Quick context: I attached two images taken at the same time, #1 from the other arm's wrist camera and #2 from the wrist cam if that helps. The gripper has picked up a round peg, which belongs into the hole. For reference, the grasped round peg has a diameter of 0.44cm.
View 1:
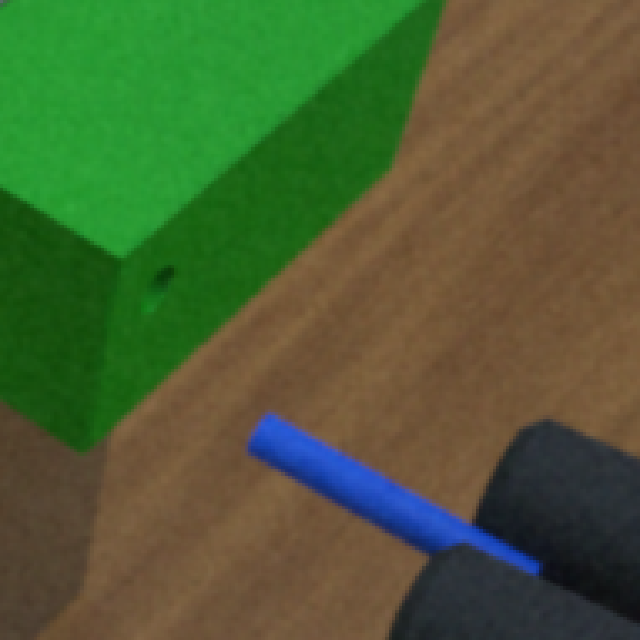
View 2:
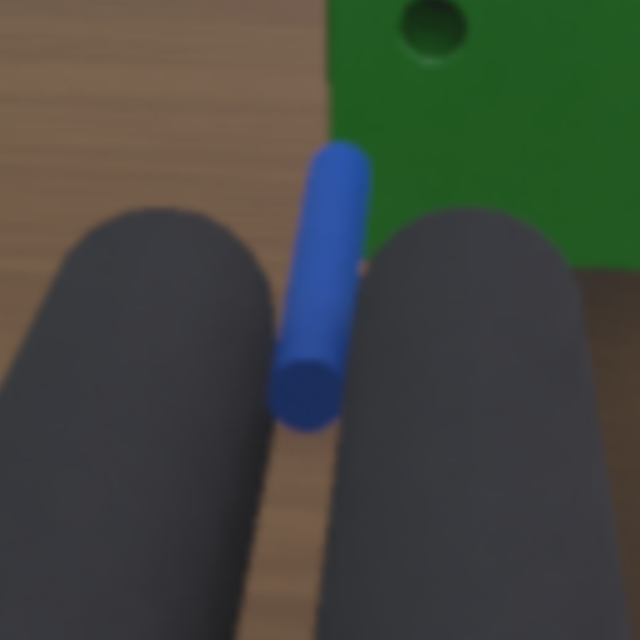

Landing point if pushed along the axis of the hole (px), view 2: (366, 80)

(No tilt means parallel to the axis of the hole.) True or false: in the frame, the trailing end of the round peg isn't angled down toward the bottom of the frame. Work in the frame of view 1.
True

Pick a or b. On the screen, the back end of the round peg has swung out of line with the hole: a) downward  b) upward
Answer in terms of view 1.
b

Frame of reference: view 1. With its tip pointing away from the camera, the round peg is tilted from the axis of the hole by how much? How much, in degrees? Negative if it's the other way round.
-3

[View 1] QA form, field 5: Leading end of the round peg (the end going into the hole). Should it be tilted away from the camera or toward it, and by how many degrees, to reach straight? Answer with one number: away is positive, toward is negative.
3°
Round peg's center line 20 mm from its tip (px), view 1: (446, 539)
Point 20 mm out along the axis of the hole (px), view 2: (408, 135)
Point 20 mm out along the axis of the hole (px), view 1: (325, 391)
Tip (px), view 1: (258, 433)
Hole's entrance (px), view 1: (157, 289)
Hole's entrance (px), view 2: (433, 28)
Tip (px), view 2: (338, 173)

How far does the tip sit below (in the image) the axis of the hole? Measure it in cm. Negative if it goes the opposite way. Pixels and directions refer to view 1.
0.68

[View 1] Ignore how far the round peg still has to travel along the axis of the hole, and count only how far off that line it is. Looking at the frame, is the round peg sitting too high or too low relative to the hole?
Too low
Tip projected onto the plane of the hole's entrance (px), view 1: (120, 347)
